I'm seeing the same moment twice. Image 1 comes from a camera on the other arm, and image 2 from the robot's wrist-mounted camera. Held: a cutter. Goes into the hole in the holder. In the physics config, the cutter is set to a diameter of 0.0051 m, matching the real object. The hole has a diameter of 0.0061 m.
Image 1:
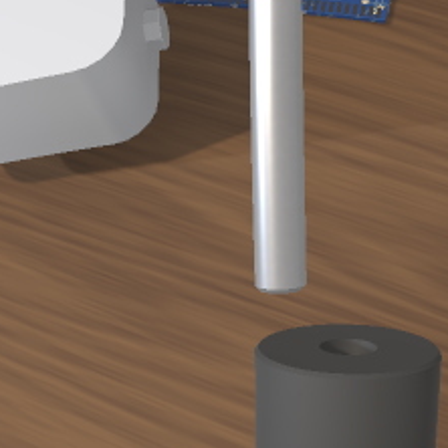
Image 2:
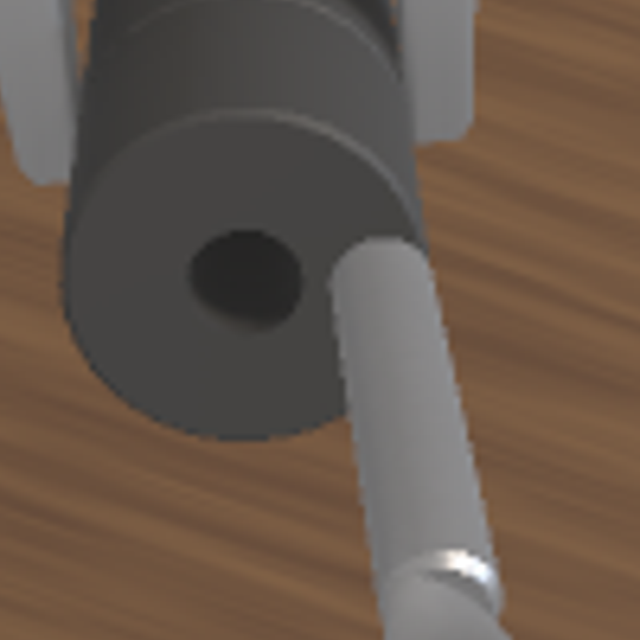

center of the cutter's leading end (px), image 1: (280, 289)
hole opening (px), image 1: (348, 346)
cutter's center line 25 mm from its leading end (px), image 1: (275, 35)
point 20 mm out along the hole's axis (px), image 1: (353, 153)
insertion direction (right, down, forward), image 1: [-0.03, 0.95, 0.30]
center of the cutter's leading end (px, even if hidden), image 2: (380, 279)
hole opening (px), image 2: (244, 283)
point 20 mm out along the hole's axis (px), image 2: (247, 474)
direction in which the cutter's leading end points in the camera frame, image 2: [-0.11, -0.47, 0.87]
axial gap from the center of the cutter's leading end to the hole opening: 7 mm
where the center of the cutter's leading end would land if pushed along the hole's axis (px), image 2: (374, 224)
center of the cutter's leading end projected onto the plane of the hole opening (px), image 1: (280, 353)
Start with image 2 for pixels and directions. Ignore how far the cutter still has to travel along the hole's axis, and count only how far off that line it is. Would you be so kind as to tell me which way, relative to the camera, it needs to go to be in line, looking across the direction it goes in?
Away from the camera
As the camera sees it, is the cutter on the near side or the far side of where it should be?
the near side
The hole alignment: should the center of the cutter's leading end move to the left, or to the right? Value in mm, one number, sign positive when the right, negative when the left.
-7
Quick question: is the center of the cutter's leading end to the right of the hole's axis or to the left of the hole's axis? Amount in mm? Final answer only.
right, 7 mm
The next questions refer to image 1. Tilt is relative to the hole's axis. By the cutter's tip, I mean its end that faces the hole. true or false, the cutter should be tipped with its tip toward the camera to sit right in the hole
false
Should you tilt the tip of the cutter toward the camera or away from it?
away
